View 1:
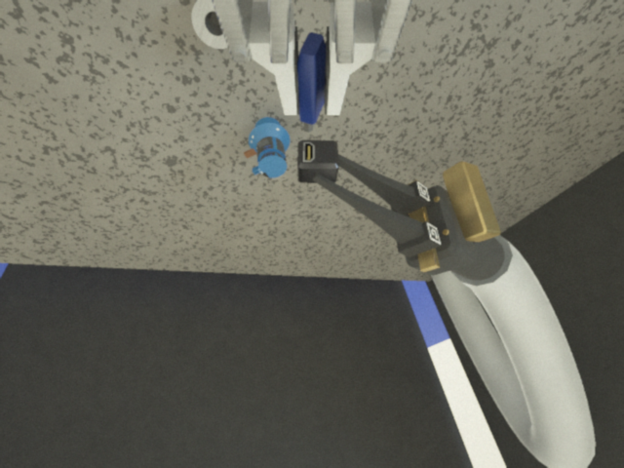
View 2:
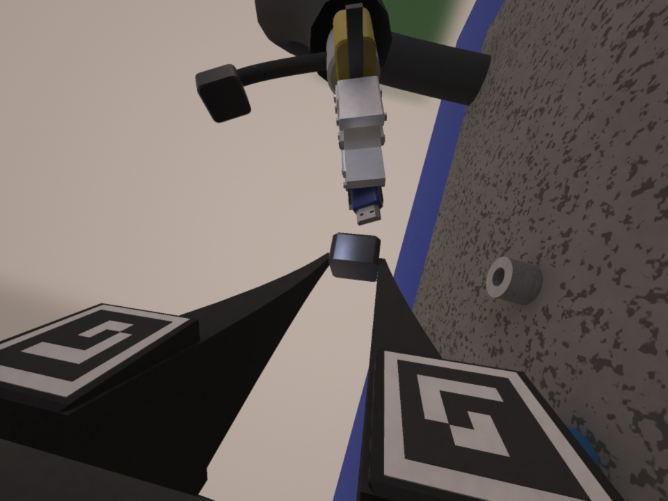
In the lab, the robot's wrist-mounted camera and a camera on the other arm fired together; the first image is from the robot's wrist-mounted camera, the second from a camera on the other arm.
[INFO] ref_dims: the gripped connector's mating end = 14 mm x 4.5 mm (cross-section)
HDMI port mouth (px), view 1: (308, 151)
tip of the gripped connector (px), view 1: (311, 123)
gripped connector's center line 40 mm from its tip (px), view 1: (311, 60)
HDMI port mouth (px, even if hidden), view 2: (356, 248)
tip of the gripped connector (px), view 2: (368, 221)
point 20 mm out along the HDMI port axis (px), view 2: (361, 219)
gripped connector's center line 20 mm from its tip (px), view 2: (365, 194)
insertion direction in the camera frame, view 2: [-0.17, 0.89, -0.43]
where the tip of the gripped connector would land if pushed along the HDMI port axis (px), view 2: (365, 248)
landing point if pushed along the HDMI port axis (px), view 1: (311, 146)

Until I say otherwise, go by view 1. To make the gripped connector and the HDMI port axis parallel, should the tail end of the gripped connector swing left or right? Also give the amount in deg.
right, 0.8°

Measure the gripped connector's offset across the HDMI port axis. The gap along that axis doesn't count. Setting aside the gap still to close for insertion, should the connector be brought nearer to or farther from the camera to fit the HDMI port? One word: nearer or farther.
nearer

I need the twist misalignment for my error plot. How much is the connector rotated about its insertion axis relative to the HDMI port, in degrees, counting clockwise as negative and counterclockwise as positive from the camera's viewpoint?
-19.7°

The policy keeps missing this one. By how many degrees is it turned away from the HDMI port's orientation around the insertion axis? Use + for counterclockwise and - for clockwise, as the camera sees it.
-19.7°

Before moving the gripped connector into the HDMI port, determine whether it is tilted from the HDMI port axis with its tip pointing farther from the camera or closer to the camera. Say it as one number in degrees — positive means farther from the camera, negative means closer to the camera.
+11.0

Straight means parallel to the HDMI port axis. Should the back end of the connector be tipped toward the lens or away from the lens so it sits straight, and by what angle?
Away from the lens, 11.0°

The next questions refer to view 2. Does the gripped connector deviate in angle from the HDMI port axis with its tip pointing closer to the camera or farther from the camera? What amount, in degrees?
closer, 1.8°
